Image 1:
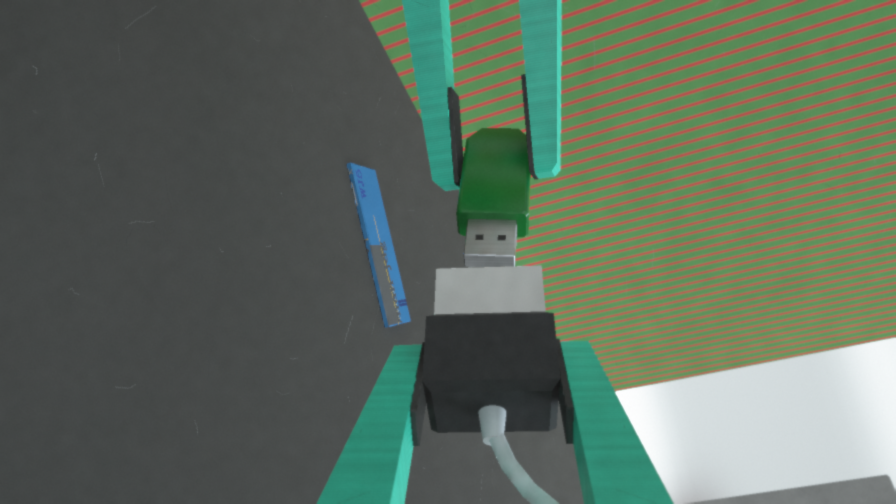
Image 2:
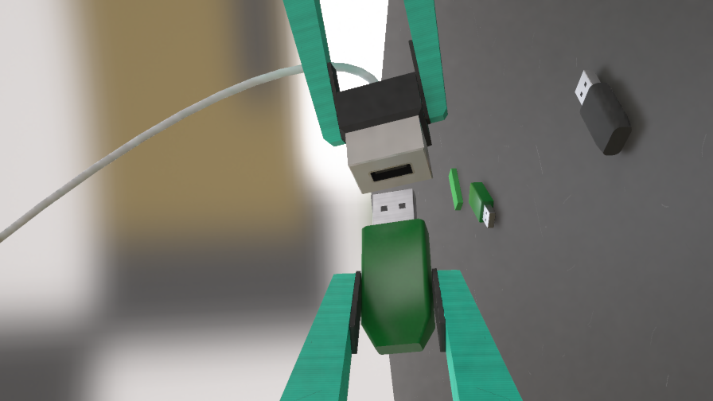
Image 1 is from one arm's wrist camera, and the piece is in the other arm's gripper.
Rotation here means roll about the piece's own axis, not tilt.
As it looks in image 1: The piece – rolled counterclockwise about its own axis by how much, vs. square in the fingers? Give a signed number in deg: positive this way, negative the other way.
-11
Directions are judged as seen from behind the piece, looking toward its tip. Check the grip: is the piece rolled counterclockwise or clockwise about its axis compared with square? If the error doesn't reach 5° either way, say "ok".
counterclockwise
